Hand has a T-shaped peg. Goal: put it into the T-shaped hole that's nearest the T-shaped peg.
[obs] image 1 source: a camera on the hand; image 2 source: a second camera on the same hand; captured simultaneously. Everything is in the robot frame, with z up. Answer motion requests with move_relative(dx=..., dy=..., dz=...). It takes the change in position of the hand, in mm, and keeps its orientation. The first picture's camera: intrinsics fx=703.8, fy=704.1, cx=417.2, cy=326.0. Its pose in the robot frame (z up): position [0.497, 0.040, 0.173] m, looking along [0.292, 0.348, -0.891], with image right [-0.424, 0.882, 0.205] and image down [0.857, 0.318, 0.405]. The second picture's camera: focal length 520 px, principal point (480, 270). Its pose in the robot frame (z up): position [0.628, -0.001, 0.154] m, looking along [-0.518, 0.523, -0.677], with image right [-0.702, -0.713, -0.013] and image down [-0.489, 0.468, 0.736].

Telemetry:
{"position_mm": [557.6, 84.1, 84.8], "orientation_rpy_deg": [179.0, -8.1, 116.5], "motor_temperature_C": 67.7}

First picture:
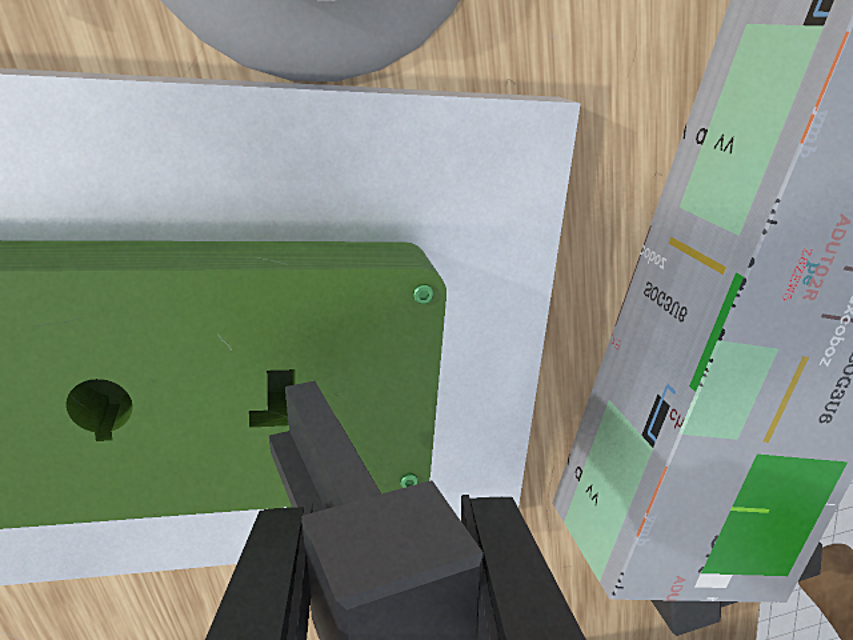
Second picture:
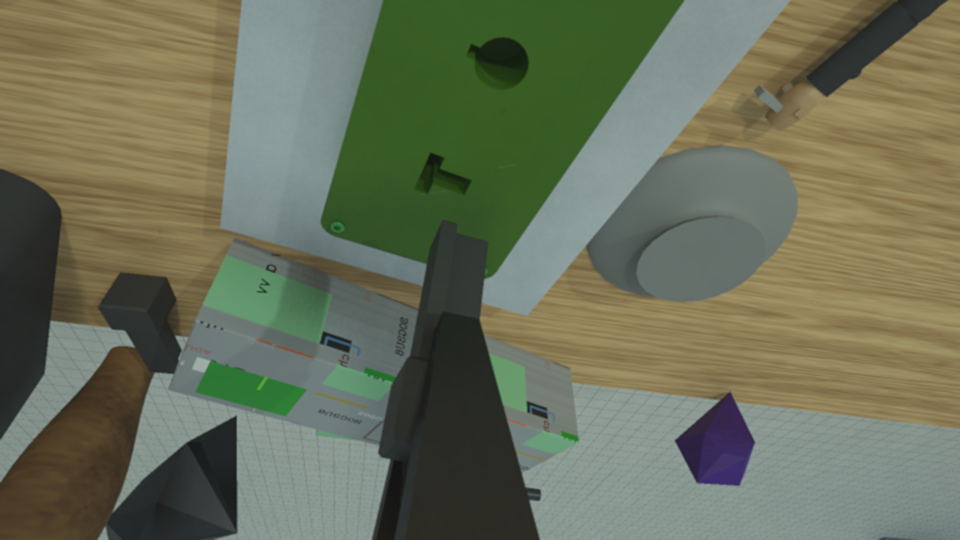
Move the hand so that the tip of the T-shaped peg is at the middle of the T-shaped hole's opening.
move_relative(dx=7.8, dy=-0.6, dz=-18.4)
